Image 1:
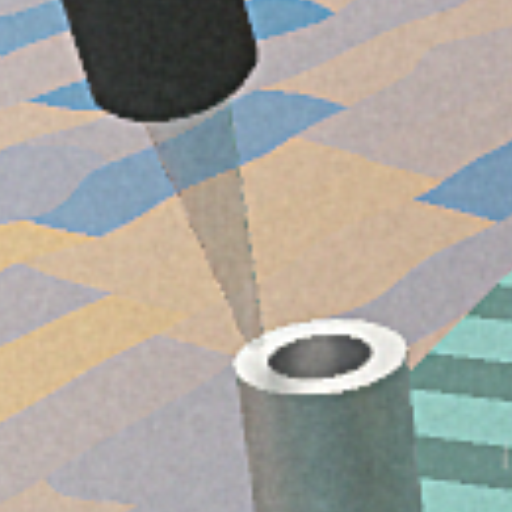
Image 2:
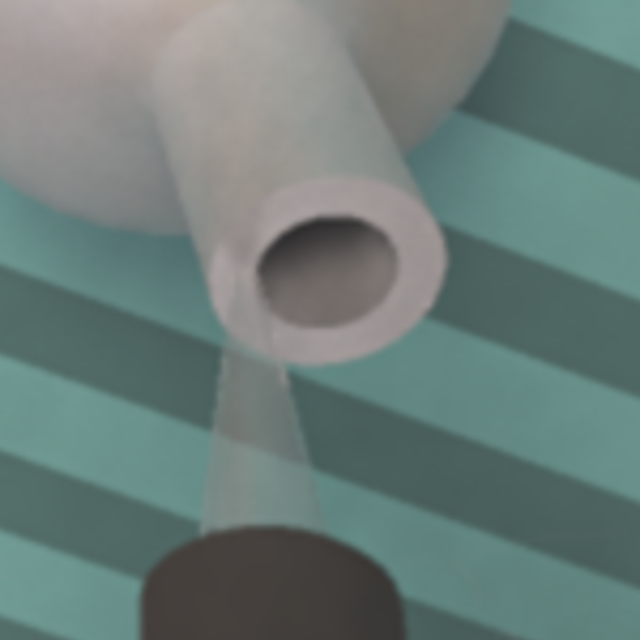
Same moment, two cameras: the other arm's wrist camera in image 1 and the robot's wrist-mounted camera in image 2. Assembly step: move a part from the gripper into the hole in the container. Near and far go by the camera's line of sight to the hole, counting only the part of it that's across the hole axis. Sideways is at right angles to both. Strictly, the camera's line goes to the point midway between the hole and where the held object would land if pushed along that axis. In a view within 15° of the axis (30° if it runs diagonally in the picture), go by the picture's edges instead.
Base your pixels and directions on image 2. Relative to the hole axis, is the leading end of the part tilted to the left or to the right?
right
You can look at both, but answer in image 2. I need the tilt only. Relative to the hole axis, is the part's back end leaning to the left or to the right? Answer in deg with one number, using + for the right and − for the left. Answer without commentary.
-10.1
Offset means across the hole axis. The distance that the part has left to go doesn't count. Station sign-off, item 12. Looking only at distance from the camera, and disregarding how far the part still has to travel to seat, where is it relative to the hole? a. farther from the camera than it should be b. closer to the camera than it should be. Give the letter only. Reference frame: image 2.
b
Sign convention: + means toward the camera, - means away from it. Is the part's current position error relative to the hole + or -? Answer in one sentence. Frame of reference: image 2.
The error is +.
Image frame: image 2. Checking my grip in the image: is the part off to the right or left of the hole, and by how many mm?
Left, 5.7 mm
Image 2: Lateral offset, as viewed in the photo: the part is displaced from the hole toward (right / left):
Left
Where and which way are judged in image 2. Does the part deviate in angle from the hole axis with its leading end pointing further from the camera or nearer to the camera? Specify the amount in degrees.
6.5° nearer
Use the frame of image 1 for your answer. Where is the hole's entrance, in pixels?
[320, 356]
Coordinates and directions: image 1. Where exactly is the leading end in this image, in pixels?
[256, 343]
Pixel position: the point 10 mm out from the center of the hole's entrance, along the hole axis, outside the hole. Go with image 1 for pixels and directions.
[309, 264]
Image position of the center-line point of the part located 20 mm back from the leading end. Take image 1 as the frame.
[205, 174]
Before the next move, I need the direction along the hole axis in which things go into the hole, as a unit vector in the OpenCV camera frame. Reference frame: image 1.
[0.07, 0.81, 0.58]
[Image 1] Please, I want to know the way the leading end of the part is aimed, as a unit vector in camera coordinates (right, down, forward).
[0.19, 0.69, 0.70]
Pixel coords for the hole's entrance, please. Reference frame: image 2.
[326, 273]
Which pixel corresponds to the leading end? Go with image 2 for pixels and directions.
[246, 278]
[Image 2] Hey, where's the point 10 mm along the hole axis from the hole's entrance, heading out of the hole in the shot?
[357, 348]
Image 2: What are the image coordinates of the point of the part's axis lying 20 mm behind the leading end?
[259, 474]
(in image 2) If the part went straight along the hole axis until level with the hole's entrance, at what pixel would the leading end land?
[242, 266]
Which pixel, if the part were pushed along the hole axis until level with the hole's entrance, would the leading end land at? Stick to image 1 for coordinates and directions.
[258, 358]
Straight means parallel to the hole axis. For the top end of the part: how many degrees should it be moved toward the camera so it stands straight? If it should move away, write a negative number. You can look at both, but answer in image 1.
-9.1°
